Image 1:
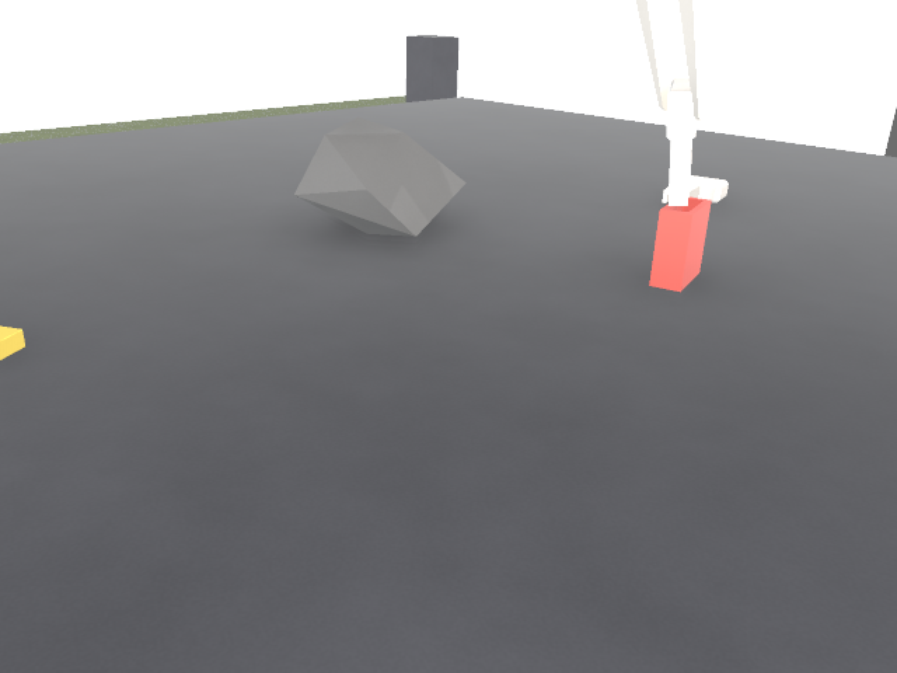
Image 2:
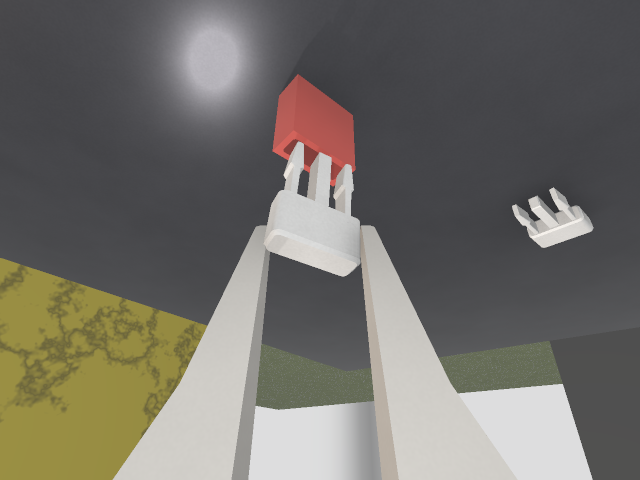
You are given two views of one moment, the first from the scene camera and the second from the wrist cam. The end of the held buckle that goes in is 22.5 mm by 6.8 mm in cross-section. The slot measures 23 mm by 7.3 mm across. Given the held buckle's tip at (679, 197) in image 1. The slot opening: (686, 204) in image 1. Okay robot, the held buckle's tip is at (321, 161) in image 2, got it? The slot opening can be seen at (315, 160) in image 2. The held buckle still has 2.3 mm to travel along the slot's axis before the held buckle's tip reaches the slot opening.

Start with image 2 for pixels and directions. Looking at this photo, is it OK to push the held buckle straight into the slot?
No. Tilt the held buckle's rear end 2.5° right and 7.3° away from the camera, pivoting on its tip. Roll it 13.0° clockwise, as seen from its rear end. Move the held buckle 2 mm left and 2 mm away from the camera. Then guide it straight in.

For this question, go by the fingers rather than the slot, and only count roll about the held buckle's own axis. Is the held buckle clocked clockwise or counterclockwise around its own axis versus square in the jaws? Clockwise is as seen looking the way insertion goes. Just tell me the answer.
clockwise

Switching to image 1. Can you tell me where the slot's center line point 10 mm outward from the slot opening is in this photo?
(690, 177)

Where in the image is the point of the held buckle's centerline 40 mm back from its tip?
(684, 86)

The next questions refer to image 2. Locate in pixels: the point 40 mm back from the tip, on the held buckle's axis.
(312, 255)

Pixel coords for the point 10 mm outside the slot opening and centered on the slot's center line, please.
(314, 182)

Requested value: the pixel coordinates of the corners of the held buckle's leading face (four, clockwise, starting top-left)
(298, 141), (351, 166), (341, 179), (289, 156)

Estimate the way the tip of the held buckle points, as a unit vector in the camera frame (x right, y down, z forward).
[0.07, -0.78, 0.62]

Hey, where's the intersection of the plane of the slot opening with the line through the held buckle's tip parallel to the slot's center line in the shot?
(321, 156)

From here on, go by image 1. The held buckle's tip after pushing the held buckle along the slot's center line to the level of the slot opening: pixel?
(678, 203)
